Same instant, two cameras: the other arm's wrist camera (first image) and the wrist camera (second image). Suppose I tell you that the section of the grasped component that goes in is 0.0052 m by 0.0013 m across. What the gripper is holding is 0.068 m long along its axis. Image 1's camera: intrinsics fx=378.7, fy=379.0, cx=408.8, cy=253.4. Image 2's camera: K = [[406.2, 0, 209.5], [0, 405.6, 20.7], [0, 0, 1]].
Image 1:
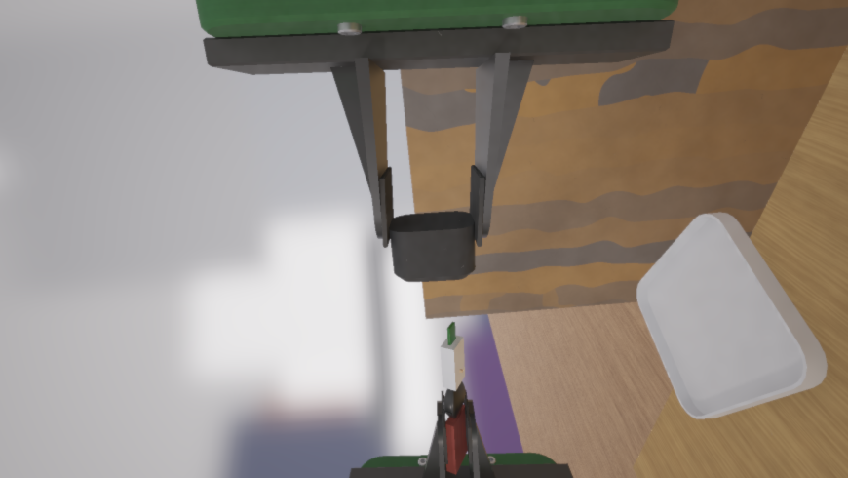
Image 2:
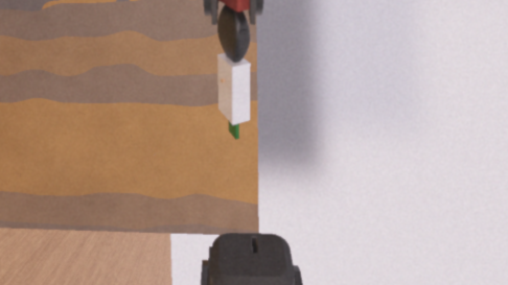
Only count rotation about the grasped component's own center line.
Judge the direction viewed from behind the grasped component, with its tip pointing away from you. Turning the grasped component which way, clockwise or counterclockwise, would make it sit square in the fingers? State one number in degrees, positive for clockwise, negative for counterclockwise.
26
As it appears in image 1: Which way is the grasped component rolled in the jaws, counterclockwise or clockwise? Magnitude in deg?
Clockwise, 26 degrees
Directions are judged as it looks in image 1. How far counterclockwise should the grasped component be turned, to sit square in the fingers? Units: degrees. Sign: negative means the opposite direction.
26
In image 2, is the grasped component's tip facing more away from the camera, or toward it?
Away
